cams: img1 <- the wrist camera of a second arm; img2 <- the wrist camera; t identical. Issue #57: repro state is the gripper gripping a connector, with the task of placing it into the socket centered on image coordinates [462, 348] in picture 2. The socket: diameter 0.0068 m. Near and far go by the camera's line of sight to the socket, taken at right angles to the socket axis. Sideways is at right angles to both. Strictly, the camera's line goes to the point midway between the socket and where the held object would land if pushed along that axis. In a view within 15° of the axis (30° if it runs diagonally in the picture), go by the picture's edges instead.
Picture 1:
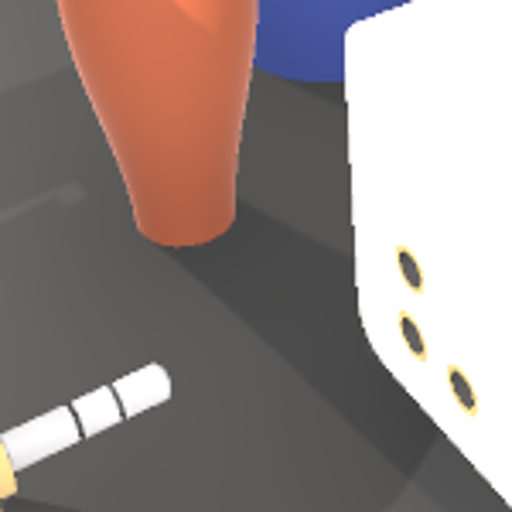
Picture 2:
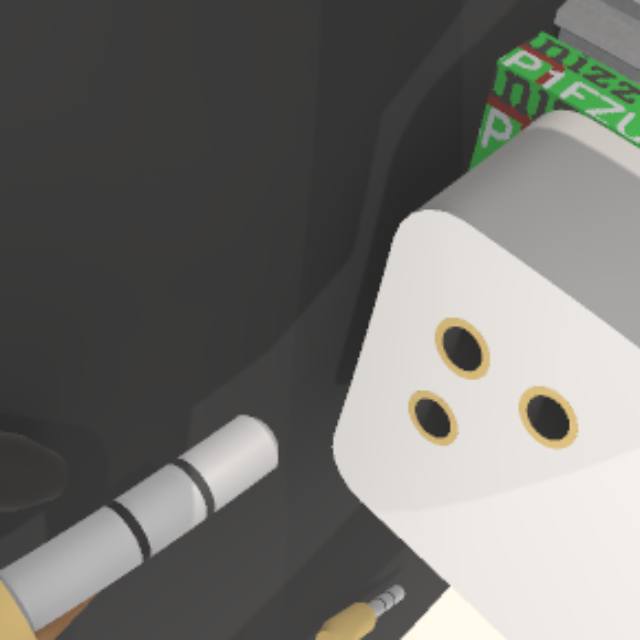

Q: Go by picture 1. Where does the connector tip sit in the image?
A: (165, 379)

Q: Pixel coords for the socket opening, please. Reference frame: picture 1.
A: (412, 336)

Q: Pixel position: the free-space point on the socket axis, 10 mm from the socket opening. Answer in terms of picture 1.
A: (363, 359)

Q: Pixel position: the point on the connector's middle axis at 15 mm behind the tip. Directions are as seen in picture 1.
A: (84, 416)

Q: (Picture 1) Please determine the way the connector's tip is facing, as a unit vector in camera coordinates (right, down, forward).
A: [0.85, -0.32, 0.43]

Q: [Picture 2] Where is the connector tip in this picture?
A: (262, 437)

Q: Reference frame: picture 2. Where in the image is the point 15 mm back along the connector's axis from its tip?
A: (143, 521)

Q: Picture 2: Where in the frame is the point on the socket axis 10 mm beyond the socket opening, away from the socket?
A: (417, 388)

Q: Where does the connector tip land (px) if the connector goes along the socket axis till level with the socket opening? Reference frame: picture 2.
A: (489, 258)

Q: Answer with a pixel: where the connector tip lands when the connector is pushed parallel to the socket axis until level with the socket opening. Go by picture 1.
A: (364, 288)

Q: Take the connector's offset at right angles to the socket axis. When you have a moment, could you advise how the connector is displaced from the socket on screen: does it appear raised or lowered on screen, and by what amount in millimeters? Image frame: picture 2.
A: Raised, 6 mm

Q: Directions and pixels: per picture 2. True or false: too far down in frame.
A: False

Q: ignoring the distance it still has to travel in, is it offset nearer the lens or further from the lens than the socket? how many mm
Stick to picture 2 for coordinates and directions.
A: nearer the lens, 14 mm

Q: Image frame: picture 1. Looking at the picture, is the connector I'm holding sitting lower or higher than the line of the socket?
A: higher
